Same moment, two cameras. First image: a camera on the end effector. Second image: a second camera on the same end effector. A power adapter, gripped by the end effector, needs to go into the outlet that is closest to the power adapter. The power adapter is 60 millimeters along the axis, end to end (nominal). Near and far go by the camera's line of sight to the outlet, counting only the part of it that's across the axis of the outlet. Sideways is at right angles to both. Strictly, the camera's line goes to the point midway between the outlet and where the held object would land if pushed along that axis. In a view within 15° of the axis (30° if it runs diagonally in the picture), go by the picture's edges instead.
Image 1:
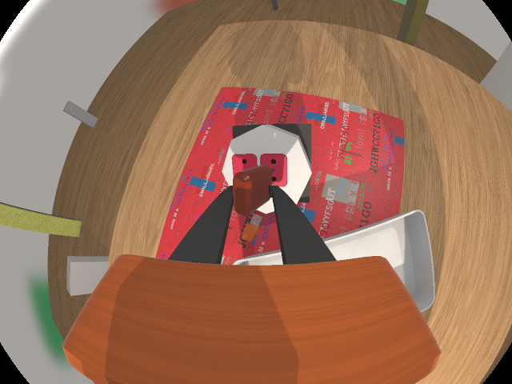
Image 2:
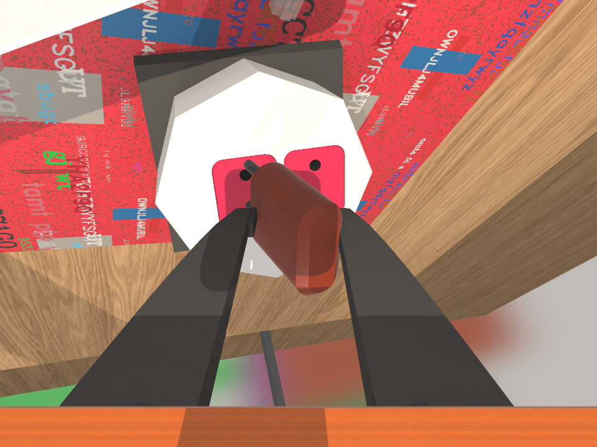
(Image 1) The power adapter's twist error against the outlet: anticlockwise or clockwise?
The twist error is clockwise.
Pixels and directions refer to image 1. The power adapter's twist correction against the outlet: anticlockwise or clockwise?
The twist correction is anticlockwise.
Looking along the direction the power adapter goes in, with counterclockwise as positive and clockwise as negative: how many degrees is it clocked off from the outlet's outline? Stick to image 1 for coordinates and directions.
-3°
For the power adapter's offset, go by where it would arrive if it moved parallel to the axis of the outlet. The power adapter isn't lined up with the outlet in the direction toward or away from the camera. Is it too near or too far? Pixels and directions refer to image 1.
Too far
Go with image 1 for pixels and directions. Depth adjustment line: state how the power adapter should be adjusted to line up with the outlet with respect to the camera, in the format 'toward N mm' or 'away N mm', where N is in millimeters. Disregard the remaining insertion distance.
toward 6.5 mm
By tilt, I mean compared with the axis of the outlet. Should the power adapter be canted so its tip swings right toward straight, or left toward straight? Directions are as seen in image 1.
Left
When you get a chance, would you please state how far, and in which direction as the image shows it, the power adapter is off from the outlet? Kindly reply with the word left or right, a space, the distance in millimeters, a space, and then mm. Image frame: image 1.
right 3.8 mm
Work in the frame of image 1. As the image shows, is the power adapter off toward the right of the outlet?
Yes
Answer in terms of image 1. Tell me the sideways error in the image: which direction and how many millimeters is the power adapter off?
Right, 3.8 mm
